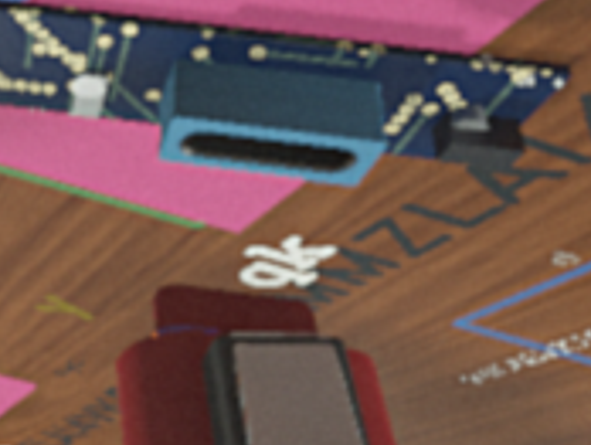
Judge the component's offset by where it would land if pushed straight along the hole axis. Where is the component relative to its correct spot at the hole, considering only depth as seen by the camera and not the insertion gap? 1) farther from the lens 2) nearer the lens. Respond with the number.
1
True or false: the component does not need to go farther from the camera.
True
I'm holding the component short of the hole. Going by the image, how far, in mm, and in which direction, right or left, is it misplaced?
5 mm, left
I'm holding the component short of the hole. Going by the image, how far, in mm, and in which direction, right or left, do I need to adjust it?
5 mm, right
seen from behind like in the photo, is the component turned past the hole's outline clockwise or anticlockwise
clockwise
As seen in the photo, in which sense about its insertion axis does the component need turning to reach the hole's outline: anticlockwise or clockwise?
anticlockwise
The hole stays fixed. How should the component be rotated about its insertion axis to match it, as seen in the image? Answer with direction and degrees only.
counterclockwise 13 degrees
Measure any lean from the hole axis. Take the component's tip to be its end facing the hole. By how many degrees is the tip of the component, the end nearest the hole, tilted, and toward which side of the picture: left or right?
8° to the left
